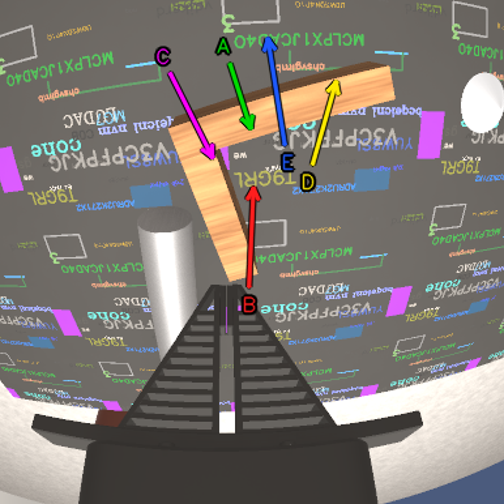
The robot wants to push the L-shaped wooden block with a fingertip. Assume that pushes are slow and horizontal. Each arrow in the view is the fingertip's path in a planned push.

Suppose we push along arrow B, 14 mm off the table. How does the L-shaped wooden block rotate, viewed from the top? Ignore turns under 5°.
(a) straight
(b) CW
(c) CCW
a
